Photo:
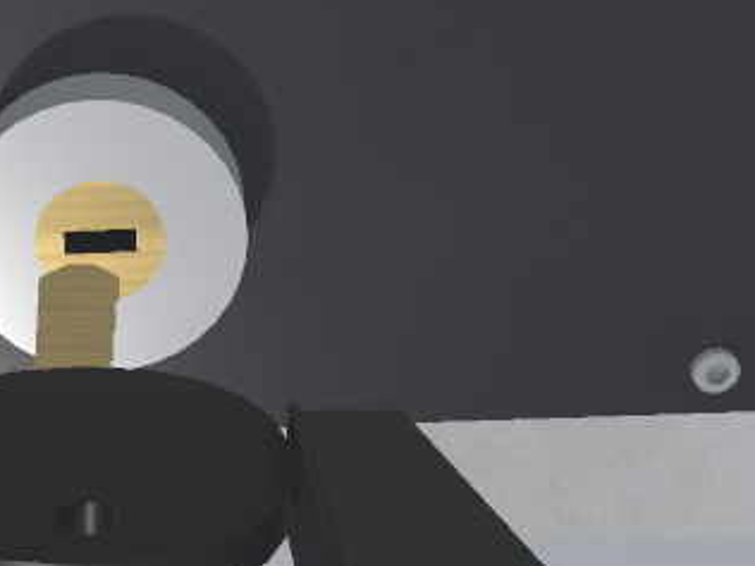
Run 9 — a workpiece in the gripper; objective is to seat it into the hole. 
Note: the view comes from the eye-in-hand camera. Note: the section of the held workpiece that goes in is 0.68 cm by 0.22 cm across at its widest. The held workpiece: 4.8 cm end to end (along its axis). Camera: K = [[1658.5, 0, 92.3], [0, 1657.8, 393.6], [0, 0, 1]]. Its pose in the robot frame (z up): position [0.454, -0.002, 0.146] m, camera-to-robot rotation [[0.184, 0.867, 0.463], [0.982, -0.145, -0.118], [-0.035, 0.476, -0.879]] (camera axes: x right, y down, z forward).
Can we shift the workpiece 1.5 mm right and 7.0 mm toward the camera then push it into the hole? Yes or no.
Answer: No. That move goes the wrong way. Swing the workpiece's rear end 2° left and 3° away from the camera, pivoting on its leading end. Roll it 3° counterclockwise, as seen from its rear end. Shift the workpiece 1.5 mm right and 7.0 mm away from the camera. Then slide it straight in.
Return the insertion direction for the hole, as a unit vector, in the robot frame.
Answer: [0.00, 0.00, -1.00]
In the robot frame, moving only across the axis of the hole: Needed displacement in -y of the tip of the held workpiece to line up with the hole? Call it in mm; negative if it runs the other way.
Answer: 0.4
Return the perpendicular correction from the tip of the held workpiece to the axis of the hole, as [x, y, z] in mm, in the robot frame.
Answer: [7.1, -0.4, 0.0]
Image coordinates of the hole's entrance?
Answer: (100, 241)
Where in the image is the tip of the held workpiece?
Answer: (80, 276)
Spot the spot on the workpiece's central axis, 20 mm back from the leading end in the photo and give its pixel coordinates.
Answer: (81, 377)
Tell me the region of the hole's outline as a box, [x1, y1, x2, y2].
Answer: [63, 228, 136, 254]
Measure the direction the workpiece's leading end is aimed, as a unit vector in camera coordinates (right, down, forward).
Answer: [-0.01, -0.43, 0.90]
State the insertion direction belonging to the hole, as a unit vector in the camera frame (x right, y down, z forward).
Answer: [0.03, -0.48, 0.88]
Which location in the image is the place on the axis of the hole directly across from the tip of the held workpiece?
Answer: (91, 351)
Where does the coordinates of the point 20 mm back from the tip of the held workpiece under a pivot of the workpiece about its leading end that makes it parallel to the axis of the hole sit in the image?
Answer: (69, 389)
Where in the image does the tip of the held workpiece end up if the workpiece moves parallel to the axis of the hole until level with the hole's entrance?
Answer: (91, 173)
